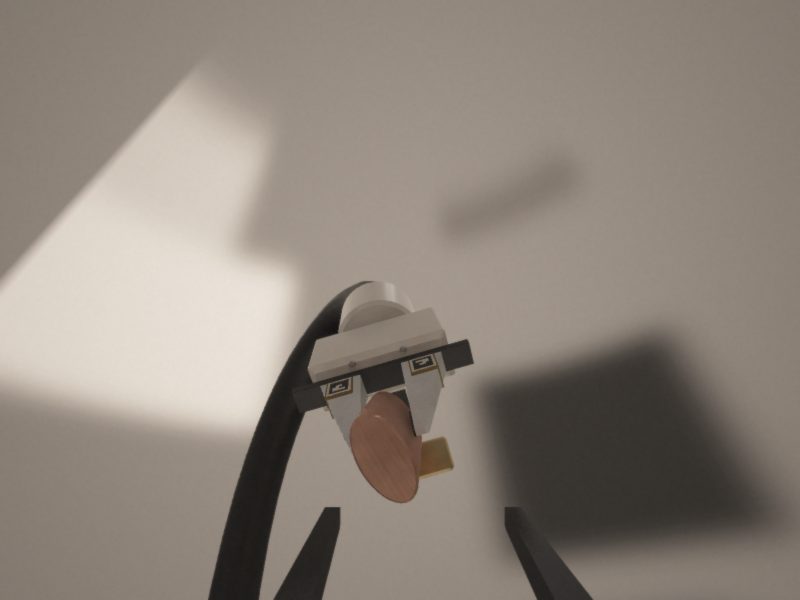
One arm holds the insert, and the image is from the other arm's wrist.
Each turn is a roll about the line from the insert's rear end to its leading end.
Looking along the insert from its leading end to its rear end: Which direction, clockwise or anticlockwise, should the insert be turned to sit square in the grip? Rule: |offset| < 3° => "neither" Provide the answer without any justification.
Clockwise
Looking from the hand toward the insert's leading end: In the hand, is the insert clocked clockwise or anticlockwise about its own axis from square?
Clockwise
